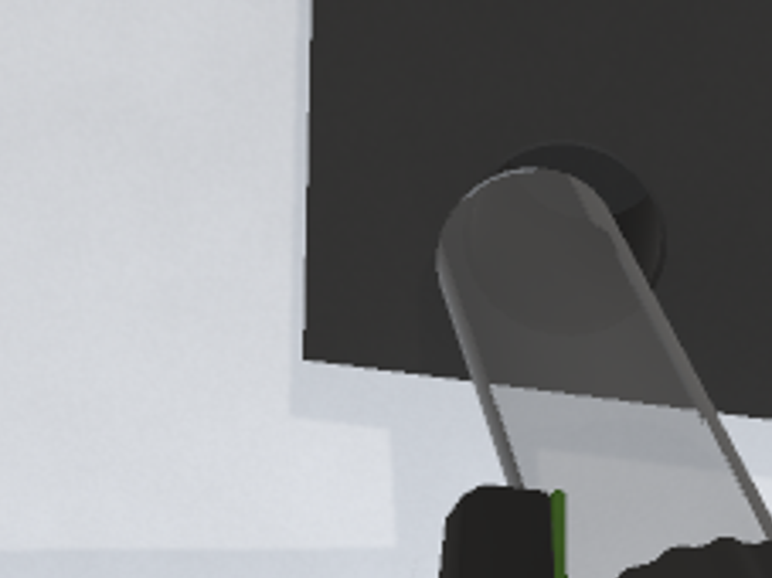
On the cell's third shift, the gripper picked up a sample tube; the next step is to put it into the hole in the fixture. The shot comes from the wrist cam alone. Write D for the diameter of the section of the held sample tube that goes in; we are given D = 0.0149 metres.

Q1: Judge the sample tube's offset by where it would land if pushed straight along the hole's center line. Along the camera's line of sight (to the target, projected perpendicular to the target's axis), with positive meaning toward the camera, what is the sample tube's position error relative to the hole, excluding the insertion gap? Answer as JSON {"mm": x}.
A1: {"mm": 2.8}
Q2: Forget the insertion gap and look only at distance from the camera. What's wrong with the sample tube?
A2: Too close to the camera.
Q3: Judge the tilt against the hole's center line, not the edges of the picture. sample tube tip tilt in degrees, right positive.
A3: -16
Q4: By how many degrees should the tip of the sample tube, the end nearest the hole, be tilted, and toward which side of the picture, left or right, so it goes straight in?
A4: 16° to the right
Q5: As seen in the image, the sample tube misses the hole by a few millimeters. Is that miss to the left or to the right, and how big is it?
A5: To the left, 3.0 mm
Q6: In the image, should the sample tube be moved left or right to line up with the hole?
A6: Right
